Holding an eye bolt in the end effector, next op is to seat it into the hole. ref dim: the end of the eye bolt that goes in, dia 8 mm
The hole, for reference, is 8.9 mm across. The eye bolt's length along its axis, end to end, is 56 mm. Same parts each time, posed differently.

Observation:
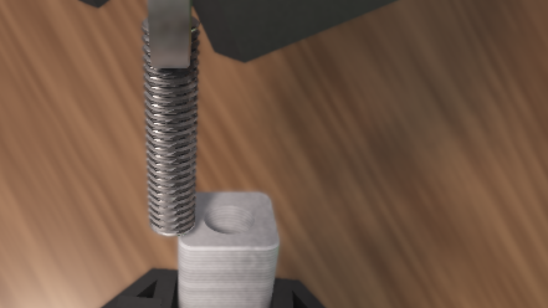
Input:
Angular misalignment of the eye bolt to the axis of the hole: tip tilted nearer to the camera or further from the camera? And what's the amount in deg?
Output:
0 deg

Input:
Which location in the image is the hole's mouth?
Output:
(229, 219)

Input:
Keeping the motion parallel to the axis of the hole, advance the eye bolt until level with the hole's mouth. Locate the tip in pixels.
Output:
(172, 232)

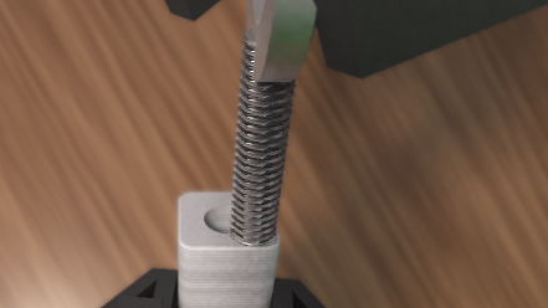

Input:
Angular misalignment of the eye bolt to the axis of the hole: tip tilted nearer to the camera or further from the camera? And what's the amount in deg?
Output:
0 deg

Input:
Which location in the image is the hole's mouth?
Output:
(229, 219)

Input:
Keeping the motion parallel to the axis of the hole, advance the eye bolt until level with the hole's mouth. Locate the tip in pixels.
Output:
(252, 234)

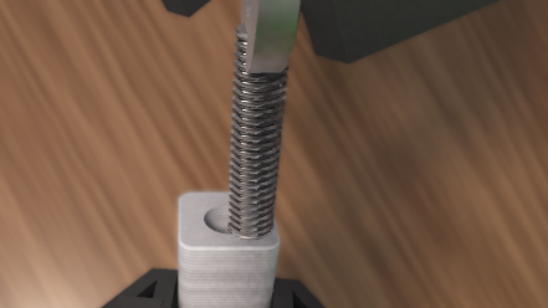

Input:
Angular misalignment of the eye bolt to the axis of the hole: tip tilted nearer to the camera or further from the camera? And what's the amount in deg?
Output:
2 deg nearer

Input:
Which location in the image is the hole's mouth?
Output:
(229, 219)

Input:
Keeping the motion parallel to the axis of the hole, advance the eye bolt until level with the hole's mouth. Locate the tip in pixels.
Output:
(249, 229)

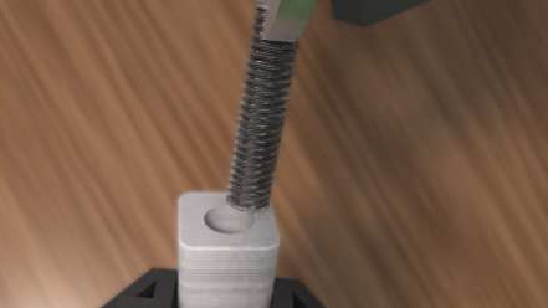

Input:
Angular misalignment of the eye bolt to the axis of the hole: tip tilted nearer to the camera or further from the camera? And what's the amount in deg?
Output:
9 deg nearer

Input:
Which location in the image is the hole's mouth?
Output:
(229, 219)

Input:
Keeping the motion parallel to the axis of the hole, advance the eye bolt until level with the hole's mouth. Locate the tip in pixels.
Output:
(246, 207)

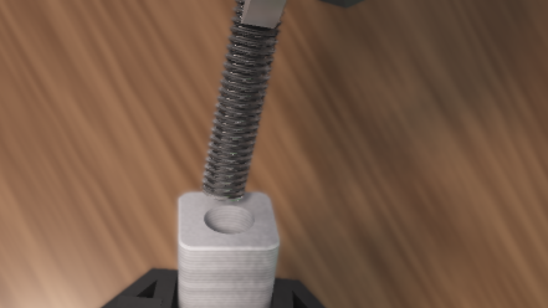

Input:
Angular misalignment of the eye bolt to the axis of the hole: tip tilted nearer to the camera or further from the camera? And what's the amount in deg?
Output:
9 deg nearer

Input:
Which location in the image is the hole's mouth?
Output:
(229, 219)

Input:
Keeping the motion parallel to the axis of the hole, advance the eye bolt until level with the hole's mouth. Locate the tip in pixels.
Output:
(221, 207)

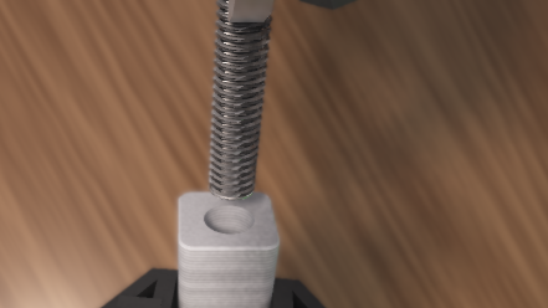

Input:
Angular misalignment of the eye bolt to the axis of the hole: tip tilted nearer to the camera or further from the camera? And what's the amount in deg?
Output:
0 deg

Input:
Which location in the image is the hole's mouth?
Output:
(229, 219)

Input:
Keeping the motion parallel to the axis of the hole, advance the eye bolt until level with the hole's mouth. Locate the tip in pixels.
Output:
(229, 219)

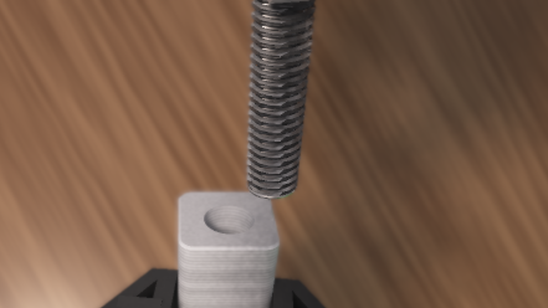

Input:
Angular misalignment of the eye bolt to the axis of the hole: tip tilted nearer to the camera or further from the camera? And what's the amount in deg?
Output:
3 deg further

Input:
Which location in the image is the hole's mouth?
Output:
(229, 219)

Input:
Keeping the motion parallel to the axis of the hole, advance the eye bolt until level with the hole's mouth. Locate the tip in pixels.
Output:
(264, 243)

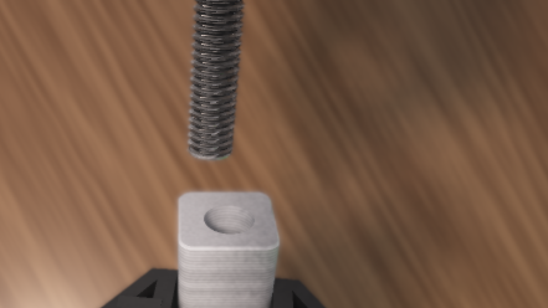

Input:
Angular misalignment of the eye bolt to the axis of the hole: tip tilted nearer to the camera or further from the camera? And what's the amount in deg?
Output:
5 deg nearer

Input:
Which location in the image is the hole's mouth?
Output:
(229, 219)

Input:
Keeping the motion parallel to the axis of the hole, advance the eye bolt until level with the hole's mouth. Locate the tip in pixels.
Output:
(207, 200)
